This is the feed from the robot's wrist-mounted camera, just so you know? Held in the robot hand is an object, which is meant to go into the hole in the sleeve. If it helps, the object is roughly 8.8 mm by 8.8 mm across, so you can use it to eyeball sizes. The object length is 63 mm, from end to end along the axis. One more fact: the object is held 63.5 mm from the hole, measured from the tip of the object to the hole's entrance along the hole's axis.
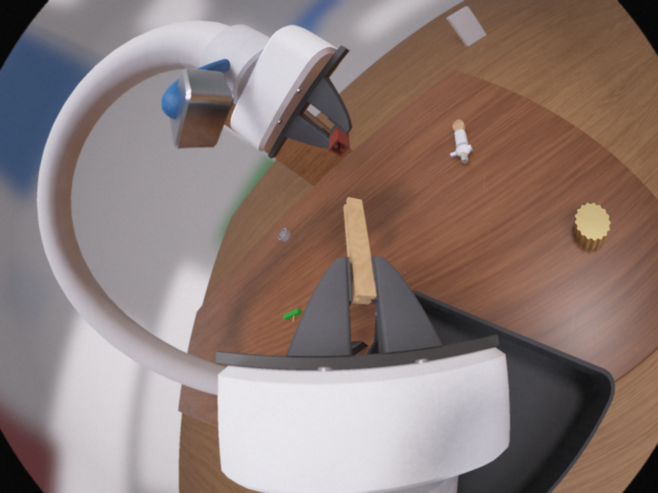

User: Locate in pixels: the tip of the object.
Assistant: [352, 203]
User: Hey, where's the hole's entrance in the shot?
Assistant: [339, 148]
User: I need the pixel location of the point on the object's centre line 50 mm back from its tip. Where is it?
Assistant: [360, 274]
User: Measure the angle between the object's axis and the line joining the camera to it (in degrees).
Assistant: 42.2°
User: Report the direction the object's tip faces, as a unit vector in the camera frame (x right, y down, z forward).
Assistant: [-0.03, -0.80, 0.60]
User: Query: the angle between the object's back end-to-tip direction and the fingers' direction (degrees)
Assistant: 9.0°
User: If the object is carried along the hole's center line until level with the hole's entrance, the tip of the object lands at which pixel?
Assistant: [349, 150]
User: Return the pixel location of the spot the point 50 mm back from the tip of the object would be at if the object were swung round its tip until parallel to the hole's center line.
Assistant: [355, 276]
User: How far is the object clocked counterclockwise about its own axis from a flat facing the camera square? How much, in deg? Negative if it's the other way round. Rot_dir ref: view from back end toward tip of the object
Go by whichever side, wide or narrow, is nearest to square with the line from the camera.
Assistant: -23.9
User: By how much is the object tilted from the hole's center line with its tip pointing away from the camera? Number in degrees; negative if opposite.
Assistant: 1.5
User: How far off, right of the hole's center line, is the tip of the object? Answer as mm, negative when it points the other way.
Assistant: 8.4
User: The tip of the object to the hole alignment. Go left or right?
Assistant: left
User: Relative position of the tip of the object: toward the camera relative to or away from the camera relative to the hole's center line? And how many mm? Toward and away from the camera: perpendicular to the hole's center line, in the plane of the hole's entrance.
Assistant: away, 2.6 mm
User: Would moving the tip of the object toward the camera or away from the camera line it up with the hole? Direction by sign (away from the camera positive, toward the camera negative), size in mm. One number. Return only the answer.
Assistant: -2.6
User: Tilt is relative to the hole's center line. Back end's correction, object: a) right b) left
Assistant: b
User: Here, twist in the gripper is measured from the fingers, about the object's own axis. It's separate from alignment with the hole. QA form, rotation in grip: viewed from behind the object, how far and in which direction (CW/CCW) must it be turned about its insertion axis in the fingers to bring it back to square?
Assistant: 15.6° CCW
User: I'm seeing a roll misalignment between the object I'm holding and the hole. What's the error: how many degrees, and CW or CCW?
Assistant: 19.0° CCW
